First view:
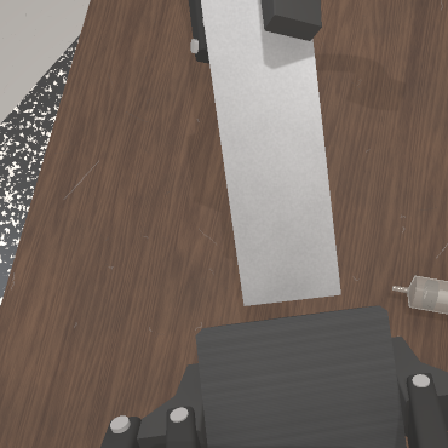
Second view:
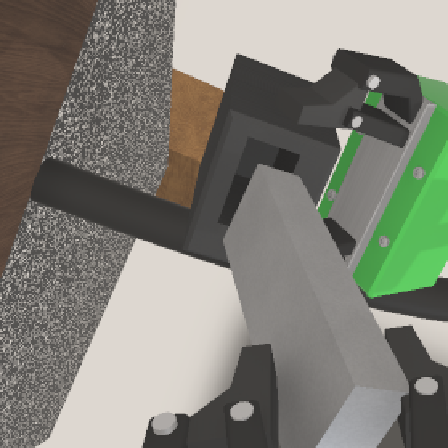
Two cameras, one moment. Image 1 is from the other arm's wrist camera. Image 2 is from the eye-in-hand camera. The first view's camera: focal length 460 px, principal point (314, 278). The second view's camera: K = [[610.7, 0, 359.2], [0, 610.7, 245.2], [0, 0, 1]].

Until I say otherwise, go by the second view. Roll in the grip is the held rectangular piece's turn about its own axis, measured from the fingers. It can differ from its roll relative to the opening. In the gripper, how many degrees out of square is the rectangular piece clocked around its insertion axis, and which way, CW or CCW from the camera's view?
32° CW

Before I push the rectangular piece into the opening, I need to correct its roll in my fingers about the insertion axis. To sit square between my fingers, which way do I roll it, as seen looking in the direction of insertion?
Counterclockwise

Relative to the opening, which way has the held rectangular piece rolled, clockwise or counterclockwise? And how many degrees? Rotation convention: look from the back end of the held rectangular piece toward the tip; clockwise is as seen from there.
clockwise, 4 deg

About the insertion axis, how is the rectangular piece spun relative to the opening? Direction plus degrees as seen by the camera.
CW 4°

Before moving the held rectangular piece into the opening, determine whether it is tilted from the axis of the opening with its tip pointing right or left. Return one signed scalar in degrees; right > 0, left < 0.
-11

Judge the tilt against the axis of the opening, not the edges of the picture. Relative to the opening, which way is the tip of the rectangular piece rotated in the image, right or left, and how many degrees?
Left, 11 degrees

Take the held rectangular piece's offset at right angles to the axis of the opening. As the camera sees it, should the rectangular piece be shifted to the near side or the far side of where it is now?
the near side

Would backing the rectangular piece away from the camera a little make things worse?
Yes

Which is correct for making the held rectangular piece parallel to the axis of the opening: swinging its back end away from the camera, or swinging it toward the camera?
toward

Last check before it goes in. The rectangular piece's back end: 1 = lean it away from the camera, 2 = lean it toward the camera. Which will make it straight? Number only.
2

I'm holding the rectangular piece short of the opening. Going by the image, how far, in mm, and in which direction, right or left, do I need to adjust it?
0.9 mm, left

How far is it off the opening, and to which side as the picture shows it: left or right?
0.9 mm to the right

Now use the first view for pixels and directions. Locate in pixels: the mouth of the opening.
(306, 314)

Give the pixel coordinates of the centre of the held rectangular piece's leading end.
(293, 296)

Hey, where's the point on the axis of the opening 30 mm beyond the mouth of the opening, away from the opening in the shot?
(294, 223)

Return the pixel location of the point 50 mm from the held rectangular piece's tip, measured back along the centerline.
(273, 135)

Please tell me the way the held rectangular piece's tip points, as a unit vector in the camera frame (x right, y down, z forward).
[0.12, 0.98, 0.14]

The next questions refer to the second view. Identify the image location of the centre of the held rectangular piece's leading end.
(260, 208)

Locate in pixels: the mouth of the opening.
(258, 189)

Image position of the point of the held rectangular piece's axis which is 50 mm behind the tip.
(299, 307)

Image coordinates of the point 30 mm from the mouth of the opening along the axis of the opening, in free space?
(257, 234)

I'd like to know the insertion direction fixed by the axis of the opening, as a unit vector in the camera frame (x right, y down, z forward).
[-0.14, -0.51, 0.85]

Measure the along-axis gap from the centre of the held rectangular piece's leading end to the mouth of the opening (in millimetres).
6.4 mm

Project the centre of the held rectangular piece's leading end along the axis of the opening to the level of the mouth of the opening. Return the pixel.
(260, 199)

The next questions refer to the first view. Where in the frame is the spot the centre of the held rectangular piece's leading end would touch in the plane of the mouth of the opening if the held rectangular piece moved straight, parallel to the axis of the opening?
(296, 316)

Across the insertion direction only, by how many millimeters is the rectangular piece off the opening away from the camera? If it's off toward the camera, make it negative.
-2.1 mm

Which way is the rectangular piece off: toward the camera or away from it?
Toward the camera, 2.1 mm.
